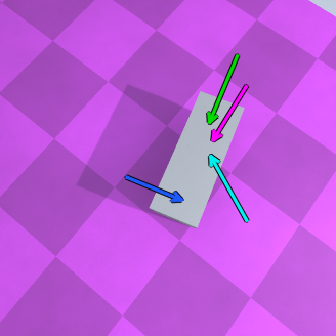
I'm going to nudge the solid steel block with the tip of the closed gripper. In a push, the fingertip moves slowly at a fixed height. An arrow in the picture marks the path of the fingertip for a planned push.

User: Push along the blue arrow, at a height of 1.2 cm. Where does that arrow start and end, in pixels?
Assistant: From (126, 177) to (181, 199)

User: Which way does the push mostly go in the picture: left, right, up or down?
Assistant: right

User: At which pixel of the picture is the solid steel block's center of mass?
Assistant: (198, 163)

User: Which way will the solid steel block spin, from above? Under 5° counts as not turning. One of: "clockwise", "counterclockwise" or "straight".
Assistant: counterclockwise
